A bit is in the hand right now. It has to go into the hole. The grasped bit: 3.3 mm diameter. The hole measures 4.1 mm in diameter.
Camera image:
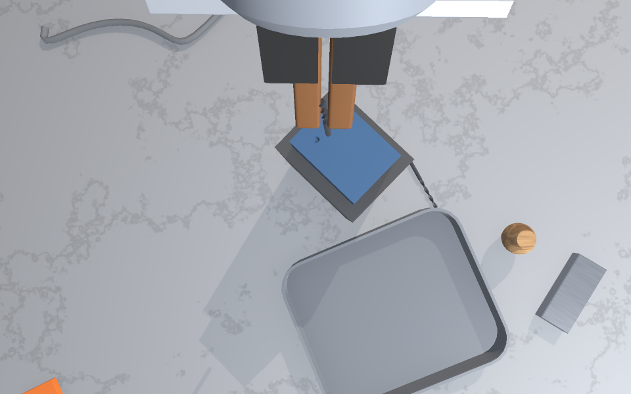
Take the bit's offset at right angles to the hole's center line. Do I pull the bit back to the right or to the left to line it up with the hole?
left

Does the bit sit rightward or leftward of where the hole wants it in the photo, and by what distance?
Rightward, 8 mm

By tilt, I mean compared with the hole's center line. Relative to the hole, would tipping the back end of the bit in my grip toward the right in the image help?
Yes
